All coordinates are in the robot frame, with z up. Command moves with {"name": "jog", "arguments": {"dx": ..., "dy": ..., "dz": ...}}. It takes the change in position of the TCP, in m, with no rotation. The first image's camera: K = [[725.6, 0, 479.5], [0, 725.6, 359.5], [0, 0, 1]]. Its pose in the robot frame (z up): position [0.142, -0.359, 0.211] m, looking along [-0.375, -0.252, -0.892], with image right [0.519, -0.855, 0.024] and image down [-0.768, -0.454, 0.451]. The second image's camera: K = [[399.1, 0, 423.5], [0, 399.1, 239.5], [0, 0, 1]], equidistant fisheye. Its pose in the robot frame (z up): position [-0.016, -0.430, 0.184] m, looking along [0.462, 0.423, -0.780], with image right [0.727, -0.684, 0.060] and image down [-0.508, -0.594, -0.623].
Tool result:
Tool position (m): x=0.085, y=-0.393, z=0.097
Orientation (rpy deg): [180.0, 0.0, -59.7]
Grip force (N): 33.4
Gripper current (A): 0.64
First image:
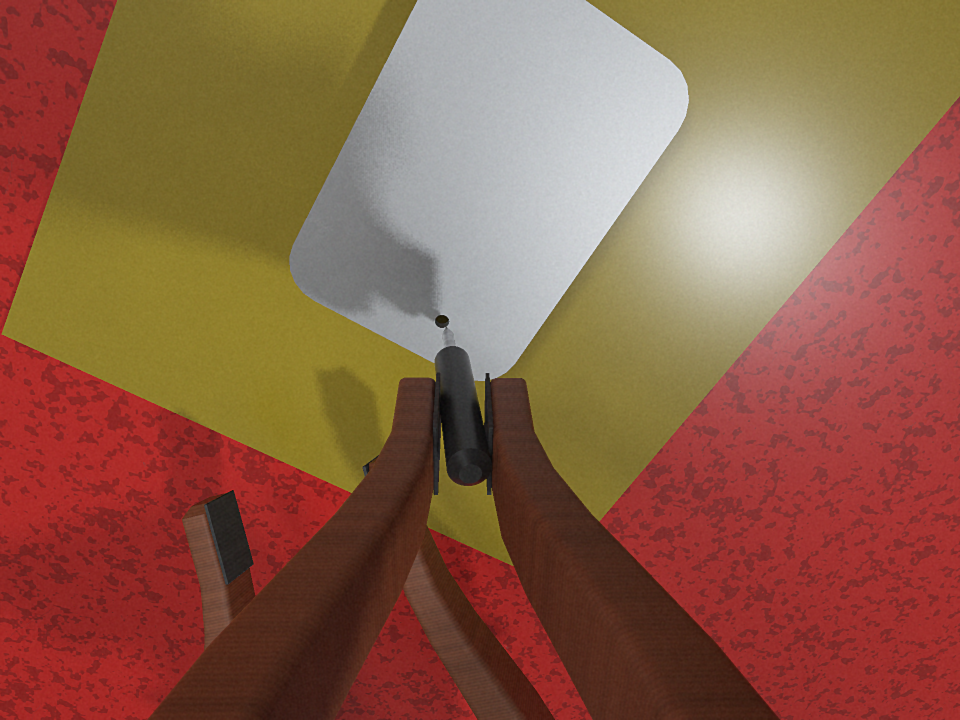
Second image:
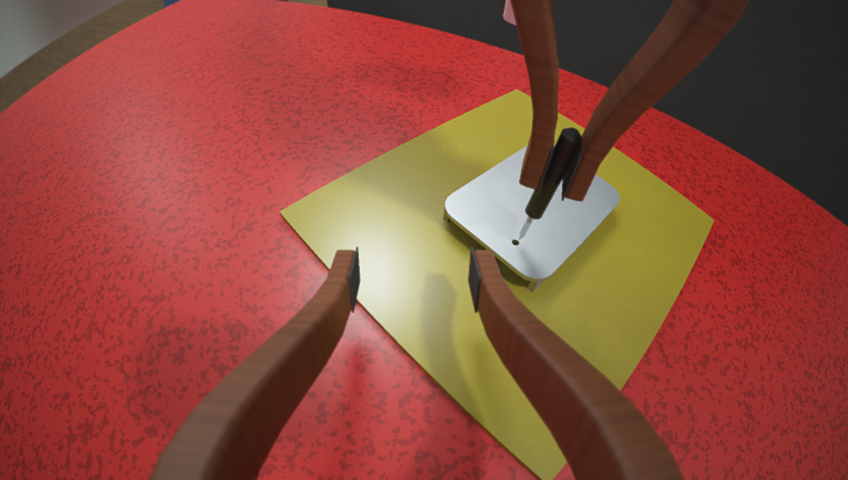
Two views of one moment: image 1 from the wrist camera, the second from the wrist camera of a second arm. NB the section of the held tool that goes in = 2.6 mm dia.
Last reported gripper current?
0.64 A
